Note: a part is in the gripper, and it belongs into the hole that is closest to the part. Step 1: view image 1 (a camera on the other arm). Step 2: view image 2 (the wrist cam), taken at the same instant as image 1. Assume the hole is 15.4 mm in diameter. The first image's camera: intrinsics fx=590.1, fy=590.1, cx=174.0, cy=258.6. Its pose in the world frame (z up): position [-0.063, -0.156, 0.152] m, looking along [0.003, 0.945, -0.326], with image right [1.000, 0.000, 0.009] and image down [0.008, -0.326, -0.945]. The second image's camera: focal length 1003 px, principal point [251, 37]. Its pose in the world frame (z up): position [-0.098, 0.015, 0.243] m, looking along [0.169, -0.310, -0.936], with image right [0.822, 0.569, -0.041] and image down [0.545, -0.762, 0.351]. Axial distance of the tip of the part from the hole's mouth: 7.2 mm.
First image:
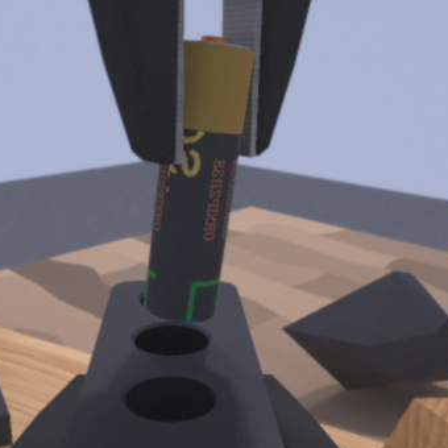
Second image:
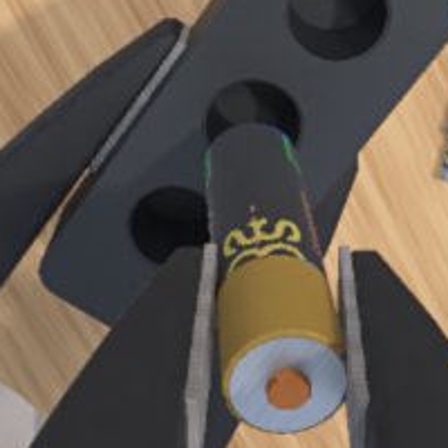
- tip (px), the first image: [179, 309]
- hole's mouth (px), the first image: [171, 337]
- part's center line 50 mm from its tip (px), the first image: [214, 45]
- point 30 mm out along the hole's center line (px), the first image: [171, 194]
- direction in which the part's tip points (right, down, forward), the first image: [-0.12, 0.95, 0.27]
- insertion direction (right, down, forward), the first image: [0.00, 0.96, 0.29]
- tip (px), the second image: [250, 163]
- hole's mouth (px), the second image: [252, 127]
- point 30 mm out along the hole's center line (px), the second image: [246, 218]
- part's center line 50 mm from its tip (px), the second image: [287, 385]
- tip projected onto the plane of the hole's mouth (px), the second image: [251, 143]
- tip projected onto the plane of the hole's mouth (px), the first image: [179, 342]

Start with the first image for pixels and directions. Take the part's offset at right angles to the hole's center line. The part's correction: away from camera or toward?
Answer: Away from the camera.

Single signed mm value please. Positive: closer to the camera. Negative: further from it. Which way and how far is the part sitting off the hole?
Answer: 2.5

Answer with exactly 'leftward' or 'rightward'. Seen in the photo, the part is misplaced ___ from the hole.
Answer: rightward

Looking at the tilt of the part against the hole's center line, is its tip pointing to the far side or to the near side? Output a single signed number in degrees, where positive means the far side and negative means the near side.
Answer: -1

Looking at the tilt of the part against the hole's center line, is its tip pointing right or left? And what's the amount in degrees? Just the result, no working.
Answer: left, 7°

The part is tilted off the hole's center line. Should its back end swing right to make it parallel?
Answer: no

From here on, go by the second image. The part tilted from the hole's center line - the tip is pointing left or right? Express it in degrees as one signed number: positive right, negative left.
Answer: -6

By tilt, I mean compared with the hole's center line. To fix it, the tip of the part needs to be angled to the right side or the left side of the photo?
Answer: It needs to be angled to the right side.

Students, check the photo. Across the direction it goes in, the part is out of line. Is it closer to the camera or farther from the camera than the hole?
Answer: Farther

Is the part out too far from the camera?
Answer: Yes
